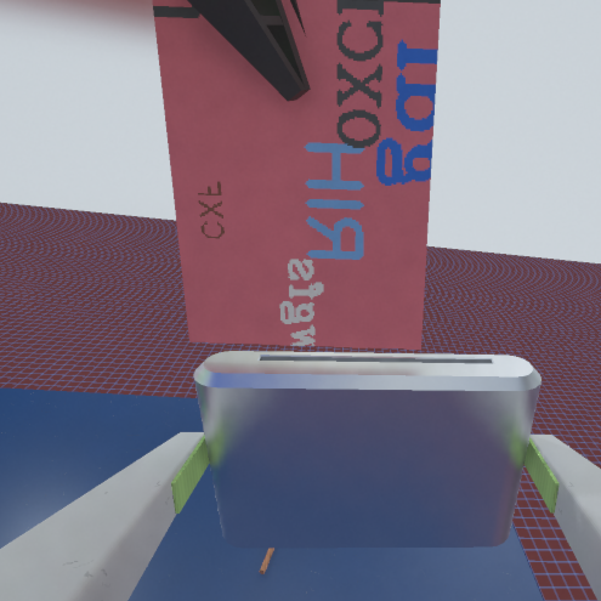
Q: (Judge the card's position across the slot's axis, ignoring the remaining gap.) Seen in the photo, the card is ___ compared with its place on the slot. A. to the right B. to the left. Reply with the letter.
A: B
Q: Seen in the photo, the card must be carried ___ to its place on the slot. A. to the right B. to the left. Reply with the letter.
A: A
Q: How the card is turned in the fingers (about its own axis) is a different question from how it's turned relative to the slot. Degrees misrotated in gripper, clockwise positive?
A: -31°
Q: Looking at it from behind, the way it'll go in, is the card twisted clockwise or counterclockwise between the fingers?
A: counterclockwise
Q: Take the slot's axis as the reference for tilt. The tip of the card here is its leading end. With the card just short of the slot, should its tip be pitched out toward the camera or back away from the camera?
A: Back away from the camera
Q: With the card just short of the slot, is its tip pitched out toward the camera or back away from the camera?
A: Out toward the camera
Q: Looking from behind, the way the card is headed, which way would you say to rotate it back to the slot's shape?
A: Counterclockwise.
